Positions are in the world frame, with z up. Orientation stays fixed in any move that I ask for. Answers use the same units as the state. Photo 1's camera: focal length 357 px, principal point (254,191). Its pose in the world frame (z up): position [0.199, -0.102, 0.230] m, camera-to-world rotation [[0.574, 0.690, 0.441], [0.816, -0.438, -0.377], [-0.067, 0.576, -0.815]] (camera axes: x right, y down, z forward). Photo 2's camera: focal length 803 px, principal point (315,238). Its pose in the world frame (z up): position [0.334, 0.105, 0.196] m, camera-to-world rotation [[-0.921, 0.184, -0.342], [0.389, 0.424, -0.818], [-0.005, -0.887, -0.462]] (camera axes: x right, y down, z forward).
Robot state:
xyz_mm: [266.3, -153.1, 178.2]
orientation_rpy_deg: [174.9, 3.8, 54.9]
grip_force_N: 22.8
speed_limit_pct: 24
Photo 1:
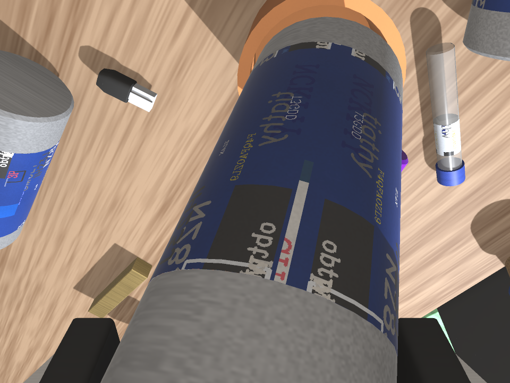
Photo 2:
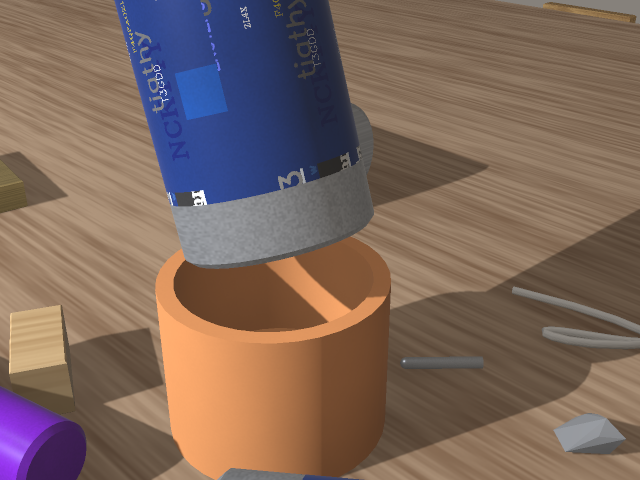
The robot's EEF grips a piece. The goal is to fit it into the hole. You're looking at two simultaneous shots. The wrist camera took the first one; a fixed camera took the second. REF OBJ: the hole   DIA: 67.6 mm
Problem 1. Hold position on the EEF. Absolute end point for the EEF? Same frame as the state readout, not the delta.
[266.3, -153.1, 178.2]
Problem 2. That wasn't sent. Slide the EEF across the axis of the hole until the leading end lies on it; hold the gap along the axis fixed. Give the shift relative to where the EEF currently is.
[2.0, -2.4, 0.0]
